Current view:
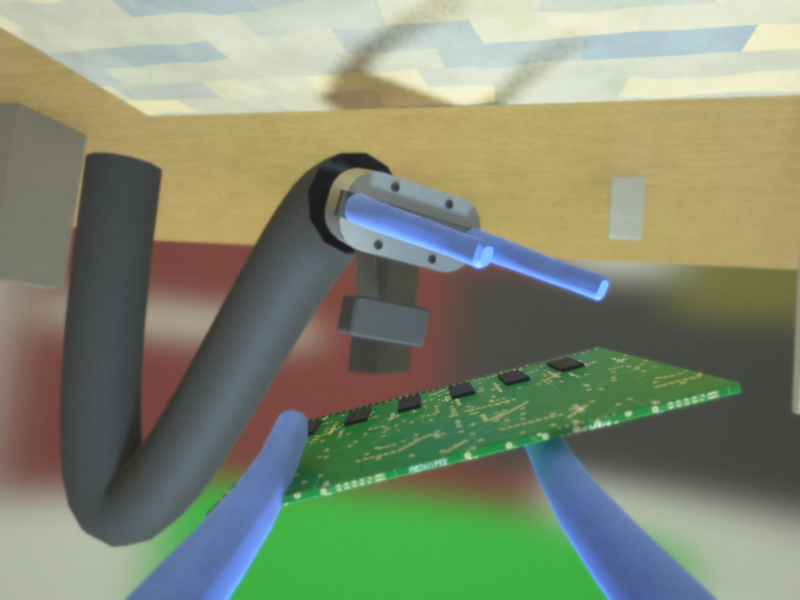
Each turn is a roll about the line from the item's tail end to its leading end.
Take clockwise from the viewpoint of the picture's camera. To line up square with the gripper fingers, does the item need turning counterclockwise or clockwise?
clockwise

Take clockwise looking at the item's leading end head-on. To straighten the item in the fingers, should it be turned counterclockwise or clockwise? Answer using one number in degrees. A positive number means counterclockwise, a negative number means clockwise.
13.4

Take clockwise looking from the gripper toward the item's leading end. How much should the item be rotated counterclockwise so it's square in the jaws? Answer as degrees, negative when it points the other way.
-13.4

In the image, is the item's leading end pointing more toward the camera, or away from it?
away
